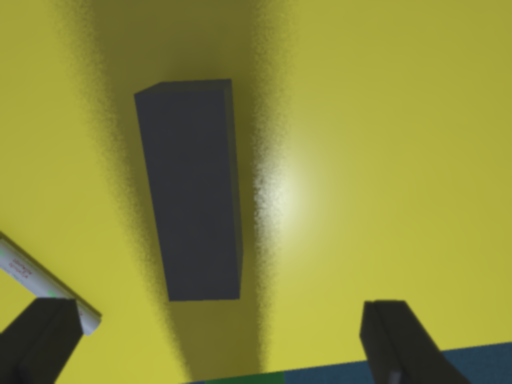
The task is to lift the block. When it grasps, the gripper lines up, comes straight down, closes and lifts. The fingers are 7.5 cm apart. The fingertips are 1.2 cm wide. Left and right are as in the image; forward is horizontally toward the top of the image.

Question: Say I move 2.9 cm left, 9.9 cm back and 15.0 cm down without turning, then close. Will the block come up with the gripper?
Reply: No
